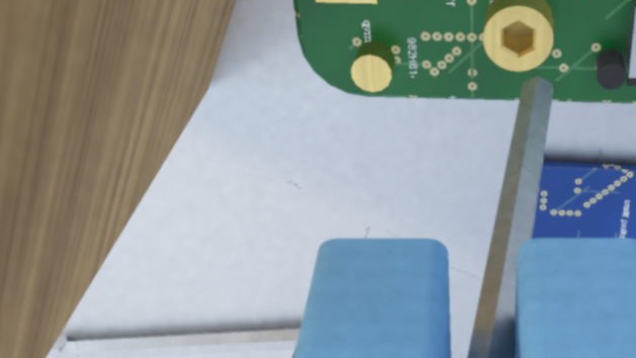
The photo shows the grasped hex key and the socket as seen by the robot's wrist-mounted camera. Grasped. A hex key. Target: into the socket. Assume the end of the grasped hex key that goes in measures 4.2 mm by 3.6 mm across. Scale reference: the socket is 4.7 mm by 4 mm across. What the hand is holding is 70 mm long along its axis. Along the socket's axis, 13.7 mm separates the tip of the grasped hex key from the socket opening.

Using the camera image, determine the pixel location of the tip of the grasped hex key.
(537, 90)
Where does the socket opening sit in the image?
(518, 39)
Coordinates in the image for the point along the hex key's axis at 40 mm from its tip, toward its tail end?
(501, 297)
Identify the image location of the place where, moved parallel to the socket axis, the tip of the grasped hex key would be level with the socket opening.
(538, 42)
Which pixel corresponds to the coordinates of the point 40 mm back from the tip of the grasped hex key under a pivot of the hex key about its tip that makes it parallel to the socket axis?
(534, 300)
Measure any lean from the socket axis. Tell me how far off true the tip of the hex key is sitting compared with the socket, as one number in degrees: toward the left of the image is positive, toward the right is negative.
-4°
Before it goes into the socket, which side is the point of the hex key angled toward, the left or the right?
It's angled toward the right.
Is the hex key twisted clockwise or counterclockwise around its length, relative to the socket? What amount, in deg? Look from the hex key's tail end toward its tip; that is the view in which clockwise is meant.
0°
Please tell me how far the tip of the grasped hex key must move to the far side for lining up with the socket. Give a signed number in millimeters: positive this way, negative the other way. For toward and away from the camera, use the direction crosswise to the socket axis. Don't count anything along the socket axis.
-0.4
